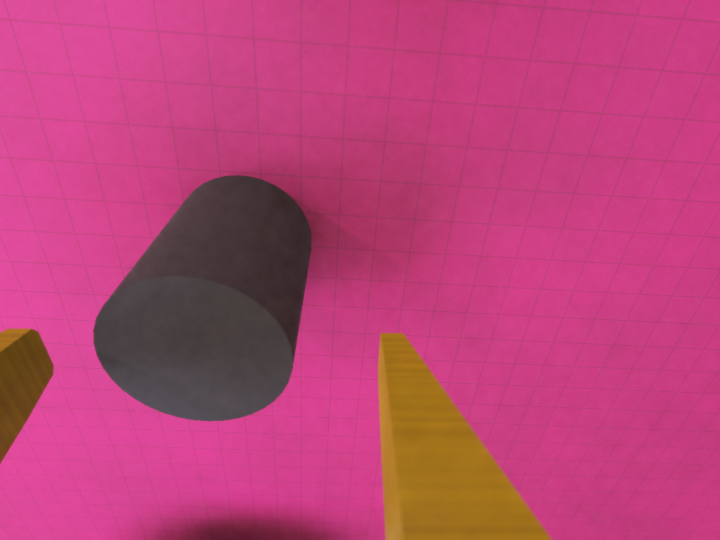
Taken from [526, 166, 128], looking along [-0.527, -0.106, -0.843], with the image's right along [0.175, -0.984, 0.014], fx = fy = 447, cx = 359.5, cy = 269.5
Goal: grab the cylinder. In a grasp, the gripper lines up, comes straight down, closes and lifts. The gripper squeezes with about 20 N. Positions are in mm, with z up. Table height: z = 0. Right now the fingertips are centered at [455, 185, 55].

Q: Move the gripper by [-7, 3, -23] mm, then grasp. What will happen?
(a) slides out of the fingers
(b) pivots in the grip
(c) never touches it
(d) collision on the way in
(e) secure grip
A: e
